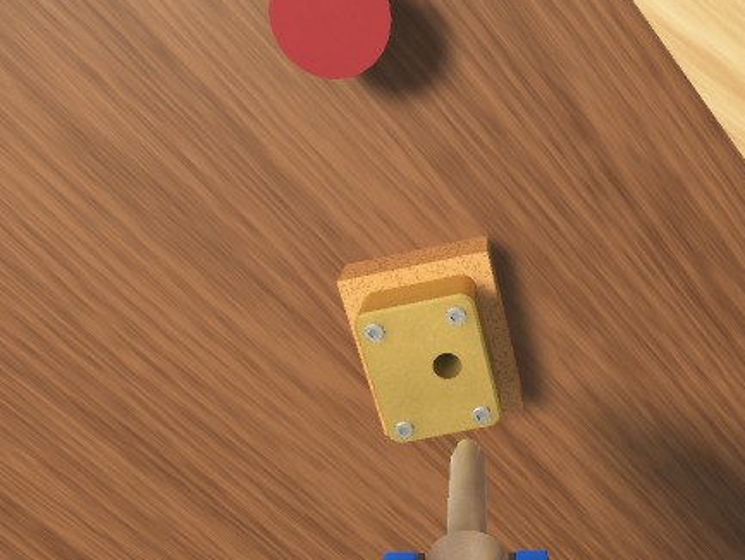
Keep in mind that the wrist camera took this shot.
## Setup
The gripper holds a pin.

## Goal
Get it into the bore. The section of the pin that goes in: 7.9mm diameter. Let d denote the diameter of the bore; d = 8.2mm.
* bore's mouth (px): [447, 366]
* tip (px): [467, 447]
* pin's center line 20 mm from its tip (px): [467, 507]
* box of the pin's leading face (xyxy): [457, 438, 478, 456]
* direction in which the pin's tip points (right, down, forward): [-0.05, -0.39, 0.92]
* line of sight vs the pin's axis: 38 deg
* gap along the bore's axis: 33 mm
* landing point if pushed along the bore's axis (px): [470, 376]

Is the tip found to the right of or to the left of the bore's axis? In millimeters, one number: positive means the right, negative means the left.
+7

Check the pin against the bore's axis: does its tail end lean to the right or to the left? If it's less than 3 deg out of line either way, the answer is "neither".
neither

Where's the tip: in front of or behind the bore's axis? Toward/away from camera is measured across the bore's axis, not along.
behind

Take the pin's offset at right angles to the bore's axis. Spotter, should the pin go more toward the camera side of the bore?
Yes

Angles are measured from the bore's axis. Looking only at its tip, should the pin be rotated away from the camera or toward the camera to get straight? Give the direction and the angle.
Away from the camera, 2°
